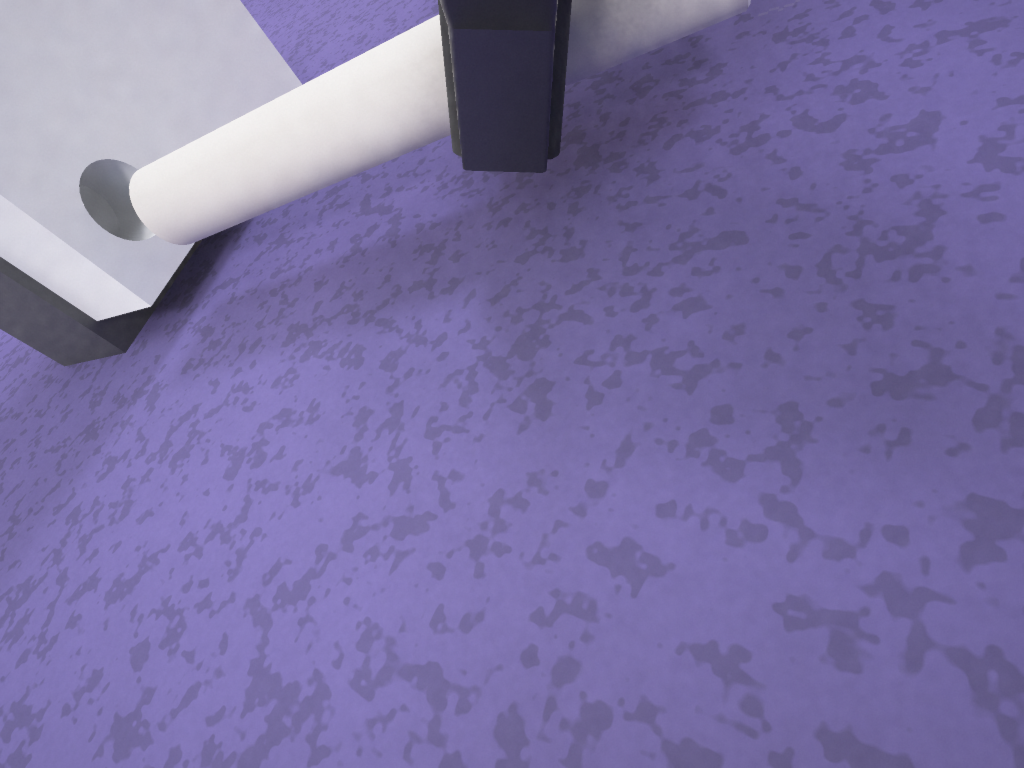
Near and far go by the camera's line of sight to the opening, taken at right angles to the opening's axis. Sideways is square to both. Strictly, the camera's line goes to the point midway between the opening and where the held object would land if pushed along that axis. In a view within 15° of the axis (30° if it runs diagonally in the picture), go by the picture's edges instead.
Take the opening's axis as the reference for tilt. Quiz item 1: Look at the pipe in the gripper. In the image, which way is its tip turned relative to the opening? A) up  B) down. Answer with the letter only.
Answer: B
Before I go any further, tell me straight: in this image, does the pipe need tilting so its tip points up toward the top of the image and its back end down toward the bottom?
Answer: Yes
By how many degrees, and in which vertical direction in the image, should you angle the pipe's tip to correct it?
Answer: 2.1° up
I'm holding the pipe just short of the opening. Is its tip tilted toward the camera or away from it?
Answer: Toward the camera.
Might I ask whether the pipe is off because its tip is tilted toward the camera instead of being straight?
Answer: Yes
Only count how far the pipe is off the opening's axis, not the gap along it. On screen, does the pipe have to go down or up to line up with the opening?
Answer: Up
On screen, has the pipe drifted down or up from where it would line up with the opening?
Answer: Down
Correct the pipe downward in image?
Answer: No
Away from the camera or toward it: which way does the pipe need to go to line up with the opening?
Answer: toward
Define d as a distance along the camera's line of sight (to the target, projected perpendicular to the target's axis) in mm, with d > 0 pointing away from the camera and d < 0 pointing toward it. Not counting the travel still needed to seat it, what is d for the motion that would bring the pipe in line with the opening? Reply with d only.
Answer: -1
